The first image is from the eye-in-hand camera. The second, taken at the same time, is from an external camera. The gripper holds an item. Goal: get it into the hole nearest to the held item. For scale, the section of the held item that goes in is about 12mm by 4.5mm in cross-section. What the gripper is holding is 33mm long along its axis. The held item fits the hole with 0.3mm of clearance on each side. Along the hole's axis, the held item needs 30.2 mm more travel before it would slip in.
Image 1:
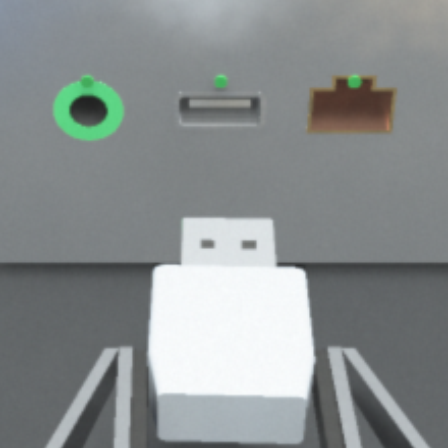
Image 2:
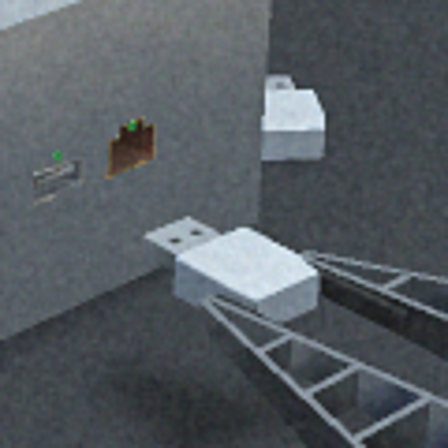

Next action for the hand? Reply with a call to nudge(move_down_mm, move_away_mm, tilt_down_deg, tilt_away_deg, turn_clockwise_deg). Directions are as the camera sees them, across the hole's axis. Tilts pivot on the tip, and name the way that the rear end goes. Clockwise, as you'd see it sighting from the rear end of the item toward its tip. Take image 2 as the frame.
nudge(-0.2, 0.2, -2, 1, 0)
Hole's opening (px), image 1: (219, 110)
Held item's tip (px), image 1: (227, 230)
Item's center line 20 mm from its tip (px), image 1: (229, 336)
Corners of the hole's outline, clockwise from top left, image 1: (179, 96), (261, 96), (259, 124), (179, 124)
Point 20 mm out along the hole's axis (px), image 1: (225, 185)
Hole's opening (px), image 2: (57, 180)
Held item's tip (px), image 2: (164, 235)
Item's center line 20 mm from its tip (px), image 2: (238, 276)
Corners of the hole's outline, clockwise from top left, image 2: (33, 178), (80, 159), (80, 182), (33, 202)
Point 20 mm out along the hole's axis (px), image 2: (128, 216)
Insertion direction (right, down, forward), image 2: [-0.71, -0.42, 0.56]
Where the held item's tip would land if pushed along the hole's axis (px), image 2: (55, 181)
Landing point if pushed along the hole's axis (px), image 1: (217, 111)
